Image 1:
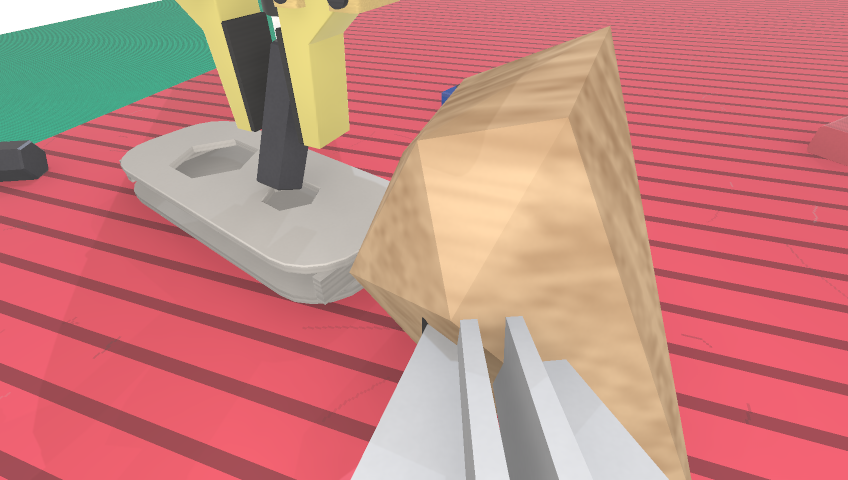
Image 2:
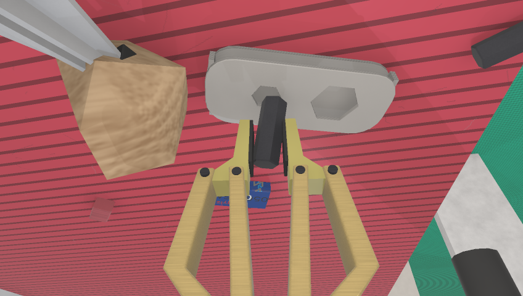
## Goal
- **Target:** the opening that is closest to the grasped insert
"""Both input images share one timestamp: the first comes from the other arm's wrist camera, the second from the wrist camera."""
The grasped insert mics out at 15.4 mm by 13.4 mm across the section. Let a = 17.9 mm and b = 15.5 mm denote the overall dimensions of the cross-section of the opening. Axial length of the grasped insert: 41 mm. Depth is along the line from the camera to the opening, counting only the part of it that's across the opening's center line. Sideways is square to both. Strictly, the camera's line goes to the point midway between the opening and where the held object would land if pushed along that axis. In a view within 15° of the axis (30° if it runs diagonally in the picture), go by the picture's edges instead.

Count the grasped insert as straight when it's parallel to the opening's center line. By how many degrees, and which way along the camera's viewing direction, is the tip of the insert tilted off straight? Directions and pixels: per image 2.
17° toward the camera

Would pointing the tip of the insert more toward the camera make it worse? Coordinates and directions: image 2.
Yes

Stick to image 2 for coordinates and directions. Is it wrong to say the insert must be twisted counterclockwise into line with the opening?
Yes

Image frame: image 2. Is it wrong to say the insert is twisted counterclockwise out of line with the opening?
No

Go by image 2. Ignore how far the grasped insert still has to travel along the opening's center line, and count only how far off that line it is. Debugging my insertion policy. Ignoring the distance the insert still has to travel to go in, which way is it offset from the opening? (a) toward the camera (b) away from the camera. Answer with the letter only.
b

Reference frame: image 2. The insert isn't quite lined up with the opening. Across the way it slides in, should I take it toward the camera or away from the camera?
toward

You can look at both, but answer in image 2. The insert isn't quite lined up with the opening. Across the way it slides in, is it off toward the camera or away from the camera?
away

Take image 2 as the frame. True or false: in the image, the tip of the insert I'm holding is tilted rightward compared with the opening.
True

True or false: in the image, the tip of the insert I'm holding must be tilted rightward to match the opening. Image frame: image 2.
False

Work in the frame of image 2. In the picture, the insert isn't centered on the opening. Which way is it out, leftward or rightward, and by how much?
Rightward, 4.8 mm

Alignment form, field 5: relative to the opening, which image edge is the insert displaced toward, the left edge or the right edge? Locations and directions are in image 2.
Right edge

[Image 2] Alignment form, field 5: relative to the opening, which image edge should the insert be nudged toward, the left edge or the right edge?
Left edge
